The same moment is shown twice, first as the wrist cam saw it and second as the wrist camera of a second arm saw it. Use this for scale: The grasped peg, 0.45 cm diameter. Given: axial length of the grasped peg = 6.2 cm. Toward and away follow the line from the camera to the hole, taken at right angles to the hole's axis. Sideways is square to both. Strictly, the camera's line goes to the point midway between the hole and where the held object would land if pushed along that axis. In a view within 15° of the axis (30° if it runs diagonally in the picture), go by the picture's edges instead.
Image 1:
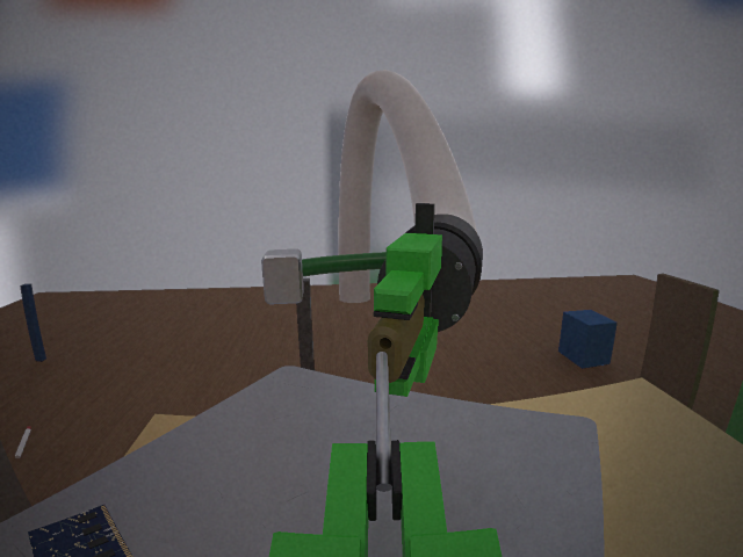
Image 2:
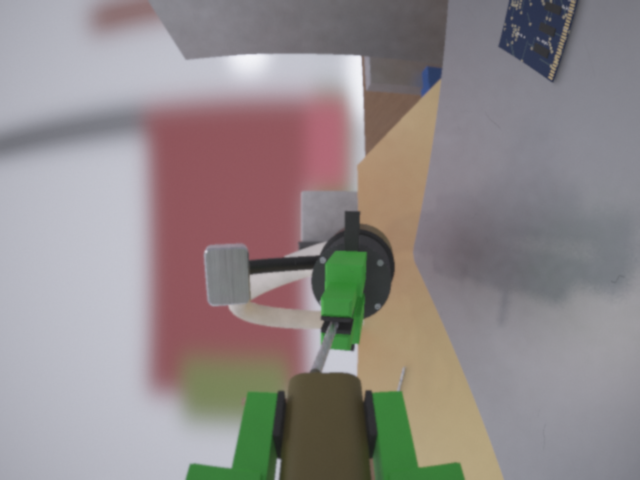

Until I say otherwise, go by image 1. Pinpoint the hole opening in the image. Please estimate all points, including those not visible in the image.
(385, 343)
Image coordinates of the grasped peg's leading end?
(381, 356)
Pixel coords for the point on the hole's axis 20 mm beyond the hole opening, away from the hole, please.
(371, 366)
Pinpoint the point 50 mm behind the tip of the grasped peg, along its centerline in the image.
(383, 454)
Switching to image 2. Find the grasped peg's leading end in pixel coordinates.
(315, 373)
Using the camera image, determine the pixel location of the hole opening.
(305, 382)
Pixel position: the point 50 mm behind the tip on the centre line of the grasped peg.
(333, 325)
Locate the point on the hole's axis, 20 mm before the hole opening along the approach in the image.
(307, 347)
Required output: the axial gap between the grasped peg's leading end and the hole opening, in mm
4.9 mm
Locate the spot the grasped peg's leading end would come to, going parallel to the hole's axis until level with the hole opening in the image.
(315, 382)
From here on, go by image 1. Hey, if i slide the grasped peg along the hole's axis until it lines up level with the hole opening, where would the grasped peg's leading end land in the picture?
(385, 350)
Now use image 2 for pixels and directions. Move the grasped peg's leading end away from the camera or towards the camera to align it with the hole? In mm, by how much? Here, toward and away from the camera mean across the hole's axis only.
away, 0.3 mm
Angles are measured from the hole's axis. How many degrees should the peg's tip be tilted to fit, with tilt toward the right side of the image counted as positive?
10°
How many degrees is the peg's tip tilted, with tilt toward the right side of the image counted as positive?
-10°
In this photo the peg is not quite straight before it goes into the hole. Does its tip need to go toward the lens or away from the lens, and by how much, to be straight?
Away from the lens, 16°
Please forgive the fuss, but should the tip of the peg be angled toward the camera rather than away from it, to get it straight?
No
